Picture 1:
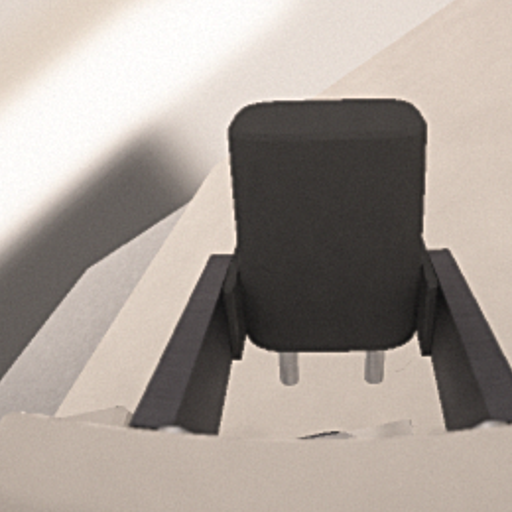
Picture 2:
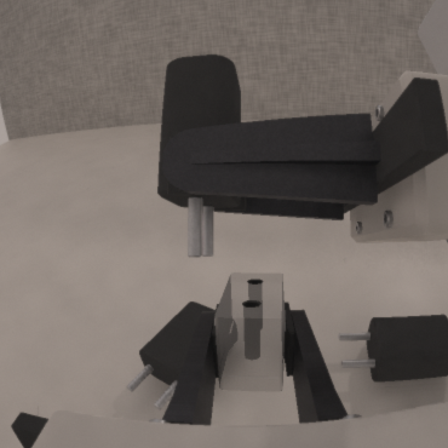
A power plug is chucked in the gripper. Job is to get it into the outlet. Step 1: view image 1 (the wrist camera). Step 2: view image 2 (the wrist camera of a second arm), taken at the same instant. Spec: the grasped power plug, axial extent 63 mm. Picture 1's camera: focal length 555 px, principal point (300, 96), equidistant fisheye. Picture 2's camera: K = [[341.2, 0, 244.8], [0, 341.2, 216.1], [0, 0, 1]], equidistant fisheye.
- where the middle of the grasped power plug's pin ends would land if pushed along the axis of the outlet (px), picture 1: (343, 409)
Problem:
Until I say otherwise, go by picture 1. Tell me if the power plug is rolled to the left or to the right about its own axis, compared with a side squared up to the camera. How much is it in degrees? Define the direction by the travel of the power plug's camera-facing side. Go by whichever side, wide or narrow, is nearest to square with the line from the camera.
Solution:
0°
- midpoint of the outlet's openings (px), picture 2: (253, 291)
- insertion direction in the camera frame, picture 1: [0.30, 0.93, 0.22]
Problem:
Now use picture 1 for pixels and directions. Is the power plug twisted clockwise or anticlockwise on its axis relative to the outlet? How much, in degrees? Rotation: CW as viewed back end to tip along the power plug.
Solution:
0°
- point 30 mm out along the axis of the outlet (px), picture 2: (252, 196)
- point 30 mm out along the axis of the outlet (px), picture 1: (284, 373)
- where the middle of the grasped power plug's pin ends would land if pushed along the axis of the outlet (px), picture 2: (203, 286)
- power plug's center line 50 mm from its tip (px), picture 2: (204, 111)
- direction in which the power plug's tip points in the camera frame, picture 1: [0.04, 0.97, 0.24]
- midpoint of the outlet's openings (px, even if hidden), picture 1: (328, 466)
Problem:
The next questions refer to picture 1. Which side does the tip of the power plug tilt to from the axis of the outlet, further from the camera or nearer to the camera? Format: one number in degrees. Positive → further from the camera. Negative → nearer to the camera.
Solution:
4
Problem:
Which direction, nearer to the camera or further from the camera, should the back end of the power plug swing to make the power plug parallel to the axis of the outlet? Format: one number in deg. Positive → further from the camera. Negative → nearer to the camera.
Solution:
4
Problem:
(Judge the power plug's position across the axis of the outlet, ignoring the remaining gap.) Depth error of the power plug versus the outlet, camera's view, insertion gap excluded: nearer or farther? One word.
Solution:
farther
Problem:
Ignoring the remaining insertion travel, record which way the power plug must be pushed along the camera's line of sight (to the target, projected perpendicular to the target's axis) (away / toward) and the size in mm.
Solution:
Toward, 15.2 mm
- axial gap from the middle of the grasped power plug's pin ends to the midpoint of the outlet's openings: 10.4 mm
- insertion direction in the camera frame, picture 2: [0.02, 0.99, 0.16]
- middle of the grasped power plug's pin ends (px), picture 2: (201, 256)
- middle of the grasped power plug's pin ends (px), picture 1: (331, 380)
